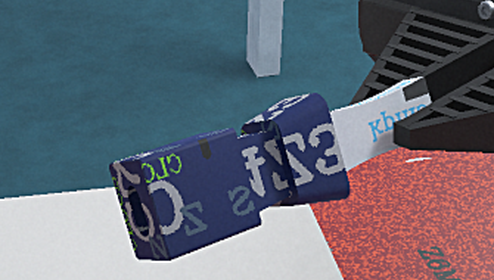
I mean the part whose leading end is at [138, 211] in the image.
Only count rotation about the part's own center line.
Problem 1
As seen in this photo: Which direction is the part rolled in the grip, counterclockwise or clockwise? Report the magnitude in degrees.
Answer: Counterclockwise, 22°
